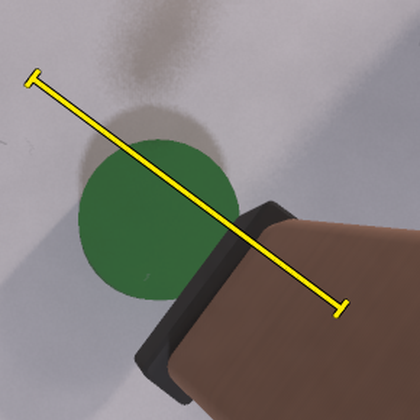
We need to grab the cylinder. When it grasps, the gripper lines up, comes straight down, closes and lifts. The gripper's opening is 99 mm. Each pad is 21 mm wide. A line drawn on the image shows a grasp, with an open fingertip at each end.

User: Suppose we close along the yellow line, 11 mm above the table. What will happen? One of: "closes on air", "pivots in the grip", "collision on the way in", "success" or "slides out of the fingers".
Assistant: success
